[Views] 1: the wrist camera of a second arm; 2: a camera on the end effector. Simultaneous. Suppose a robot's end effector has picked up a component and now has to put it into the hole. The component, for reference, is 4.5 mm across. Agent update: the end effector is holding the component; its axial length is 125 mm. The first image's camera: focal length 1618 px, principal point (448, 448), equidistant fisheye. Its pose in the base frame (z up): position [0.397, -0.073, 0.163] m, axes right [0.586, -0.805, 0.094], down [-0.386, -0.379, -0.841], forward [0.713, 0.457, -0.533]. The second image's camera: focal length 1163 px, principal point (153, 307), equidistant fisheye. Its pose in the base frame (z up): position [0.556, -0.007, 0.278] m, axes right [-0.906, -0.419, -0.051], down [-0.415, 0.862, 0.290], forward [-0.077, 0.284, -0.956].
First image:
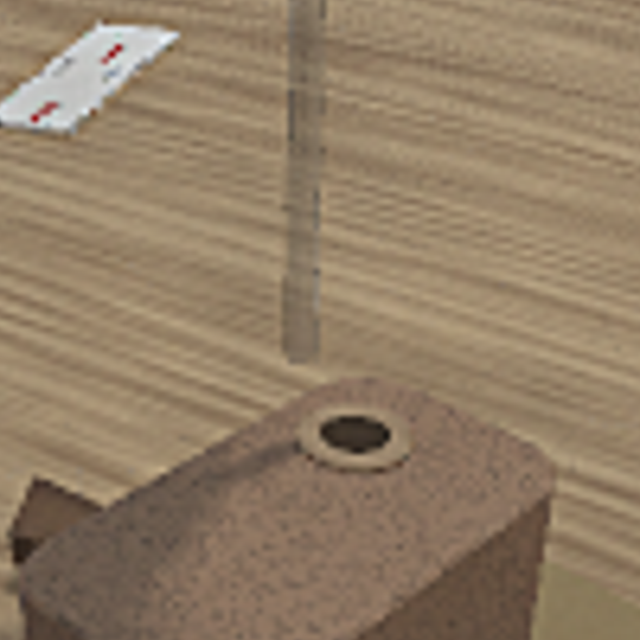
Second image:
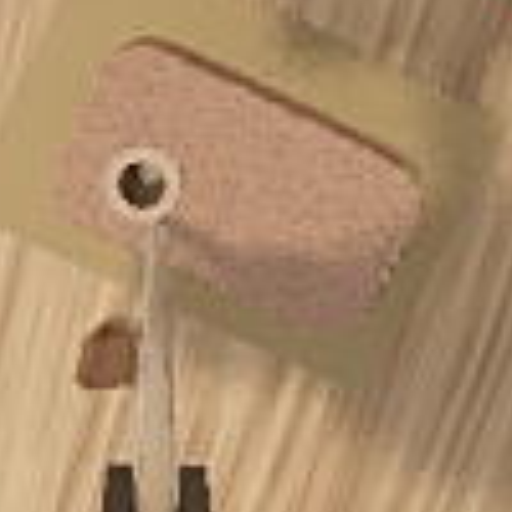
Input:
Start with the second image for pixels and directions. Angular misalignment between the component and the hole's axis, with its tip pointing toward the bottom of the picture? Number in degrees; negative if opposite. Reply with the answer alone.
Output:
-1.3
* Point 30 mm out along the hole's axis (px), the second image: (131, 216)
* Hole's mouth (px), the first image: (355, 433)
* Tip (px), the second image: (158, 235)
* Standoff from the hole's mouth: 0.0131 m
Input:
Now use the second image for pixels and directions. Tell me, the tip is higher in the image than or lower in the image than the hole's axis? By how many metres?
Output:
0.0074 m lower
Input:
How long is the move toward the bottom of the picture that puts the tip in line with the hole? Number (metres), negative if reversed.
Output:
-0.0074
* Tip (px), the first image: (300, 355)
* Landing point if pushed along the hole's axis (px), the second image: (161, 220)
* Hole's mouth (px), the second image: (142, 185)
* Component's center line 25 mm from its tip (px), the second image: (158, 271)
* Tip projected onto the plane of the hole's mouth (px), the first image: (295, 438)
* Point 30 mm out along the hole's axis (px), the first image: (370, 237)
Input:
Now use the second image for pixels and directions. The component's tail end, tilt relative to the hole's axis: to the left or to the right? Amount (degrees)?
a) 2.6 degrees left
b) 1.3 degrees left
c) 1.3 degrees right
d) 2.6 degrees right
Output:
d
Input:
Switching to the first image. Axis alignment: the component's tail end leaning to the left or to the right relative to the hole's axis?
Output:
Left
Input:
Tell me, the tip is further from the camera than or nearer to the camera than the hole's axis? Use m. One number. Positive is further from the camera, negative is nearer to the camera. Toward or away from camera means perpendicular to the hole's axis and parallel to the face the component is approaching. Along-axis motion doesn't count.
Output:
-0.0022
